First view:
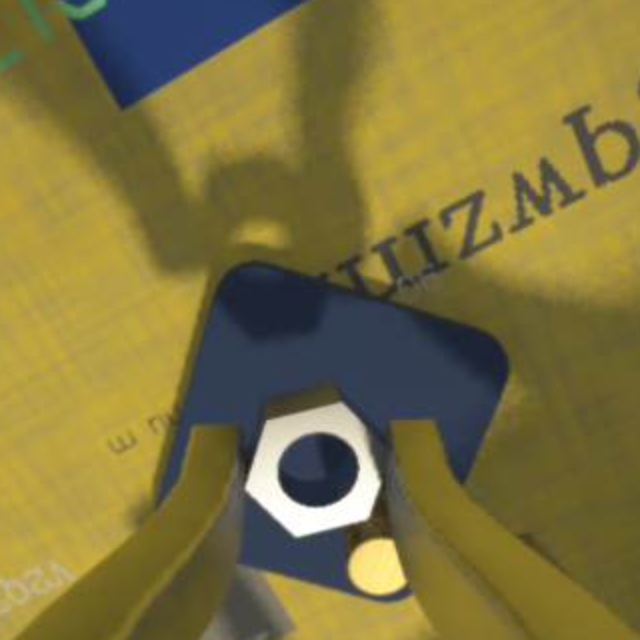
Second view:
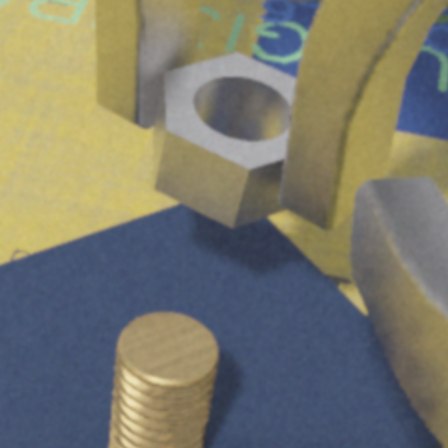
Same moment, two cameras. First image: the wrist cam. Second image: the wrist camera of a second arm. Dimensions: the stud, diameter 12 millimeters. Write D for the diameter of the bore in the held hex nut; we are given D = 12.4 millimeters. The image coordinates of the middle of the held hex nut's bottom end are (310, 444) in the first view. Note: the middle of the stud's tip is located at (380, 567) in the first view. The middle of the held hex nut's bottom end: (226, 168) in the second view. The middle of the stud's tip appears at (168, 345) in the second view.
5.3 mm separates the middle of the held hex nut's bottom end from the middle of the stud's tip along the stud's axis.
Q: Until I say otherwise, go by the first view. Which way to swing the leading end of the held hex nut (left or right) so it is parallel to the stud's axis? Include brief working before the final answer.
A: Leading end at (310, 444)
10 mm back along its center line: (318, 470)
If it were straight, that would be at (311, 470)
The difference has a component of 6.8 px right
At about 6.77 px/mm, that's 6.8 / 6.77 = 1.0 mm
Its back end leans asin(1.0 / 10) = 6° that way, so its leading end points left
Final answer: Right
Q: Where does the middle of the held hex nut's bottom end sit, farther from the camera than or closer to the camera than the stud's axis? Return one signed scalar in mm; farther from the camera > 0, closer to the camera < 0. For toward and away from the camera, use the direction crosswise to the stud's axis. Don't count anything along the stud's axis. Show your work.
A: The first view: leading end at (310, 444), stud at (380, 567)
The second view: leading end at (226, 168), stud at (168, 345)
Let g be the gap along the axis, d the offset away from the first view's camera, and s the offset to the right in the first view
s ≈ -9.5 mm
In the first view it looks -20.5 mm out along the axis: 0.5 g + 0.86 d + 0.05 s = -20.5
In the second view it looks 23.4 mm out along the axis: 0.7 g - 0.63 d - 0.35 s = 23.4
Solving: g = 5.1 mm, d = -26.2 mm
Final answer: -26.2
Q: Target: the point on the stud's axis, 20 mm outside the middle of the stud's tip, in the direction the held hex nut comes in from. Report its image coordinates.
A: (390, 632)
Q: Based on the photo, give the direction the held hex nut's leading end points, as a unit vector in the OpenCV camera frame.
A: [-0.09, -0.39, 0.92]
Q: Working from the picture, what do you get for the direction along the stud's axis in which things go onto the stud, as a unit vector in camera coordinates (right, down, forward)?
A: [0.01, -0.39, 0.92]
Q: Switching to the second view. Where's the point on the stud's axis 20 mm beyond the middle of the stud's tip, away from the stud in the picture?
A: (184, 214)
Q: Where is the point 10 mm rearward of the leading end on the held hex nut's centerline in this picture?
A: (242, 109)
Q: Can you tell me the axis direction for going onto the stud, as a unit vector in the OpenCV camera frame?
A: [-0.02, 0.74, 0.67]
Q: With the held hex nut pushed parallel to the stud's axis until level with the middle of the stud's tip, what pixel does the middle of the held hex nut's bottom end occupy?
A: (222, 200)
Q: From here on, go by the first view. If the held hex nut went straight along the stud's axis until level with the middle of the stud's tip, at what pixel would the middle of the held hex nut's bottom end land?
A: (310, 432)
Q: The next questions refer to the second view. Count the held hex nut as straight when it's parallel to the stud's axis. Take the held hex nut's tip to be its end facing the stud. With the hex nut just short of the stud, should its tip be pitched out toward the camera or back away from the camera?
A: Out toward the camera
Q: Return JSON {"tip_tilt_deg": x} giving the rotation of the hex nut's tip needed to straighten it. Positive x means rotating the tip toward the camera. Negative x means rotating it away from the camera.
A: {"tip_tilt_deg": 3}
